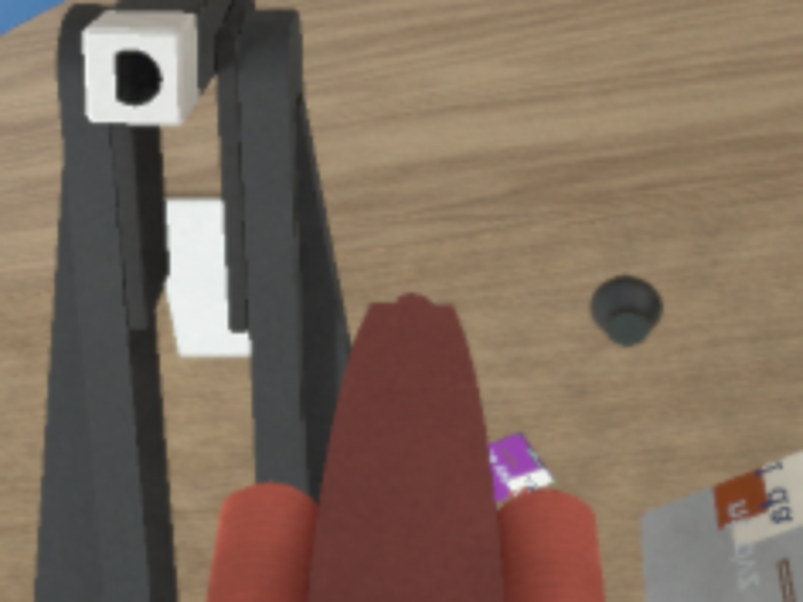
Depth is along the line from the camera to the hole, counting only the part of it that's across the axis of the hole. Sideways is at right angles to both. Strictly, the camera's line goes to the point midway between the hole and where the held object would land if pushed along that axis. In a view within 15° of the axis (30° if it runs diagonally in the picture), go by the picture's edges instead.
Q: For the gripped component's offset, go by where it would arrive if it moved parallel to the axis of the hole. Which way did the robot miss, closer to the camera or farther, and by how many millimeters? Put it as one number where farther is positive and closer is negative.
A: +9.9 mm

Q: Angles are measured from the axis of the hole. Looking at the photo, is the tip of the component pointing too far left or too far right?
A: It's pointing too far left.

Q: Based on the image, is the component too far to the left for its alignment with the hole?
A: No

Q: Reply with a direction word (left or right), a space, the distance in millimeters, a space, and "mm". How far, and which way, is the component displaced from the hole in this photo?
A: right 26.4 mm

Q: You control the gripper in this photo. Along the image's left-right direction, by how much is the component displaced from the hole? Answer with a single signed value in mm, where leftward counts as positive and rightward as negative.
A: -26.4 mm
